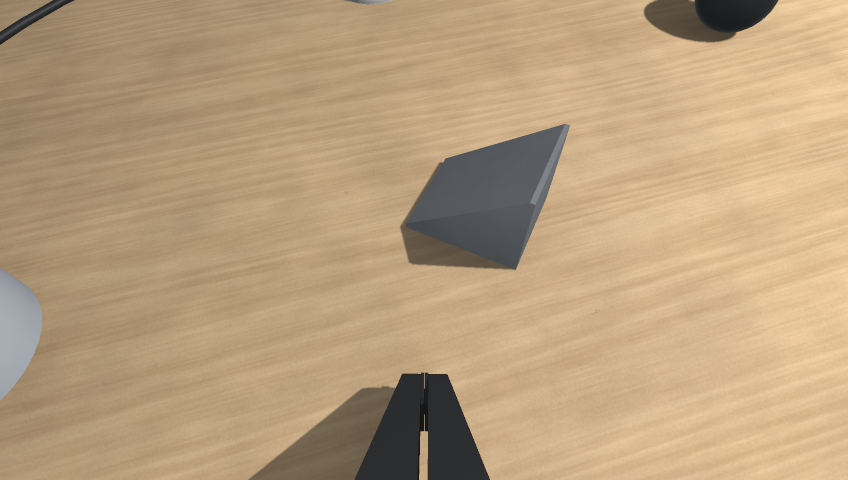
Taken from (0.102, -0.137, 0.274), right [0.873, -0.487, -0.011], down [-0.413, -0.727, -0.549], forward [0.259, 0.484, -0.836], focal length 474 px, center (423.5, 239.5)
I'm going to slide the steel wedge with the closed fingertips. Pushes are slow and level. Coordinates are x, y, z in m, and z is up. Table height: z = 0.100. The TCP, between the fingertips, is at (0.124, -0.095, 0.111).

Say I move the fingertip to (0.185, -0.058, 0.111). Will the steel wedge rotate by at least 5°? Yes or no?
Yes
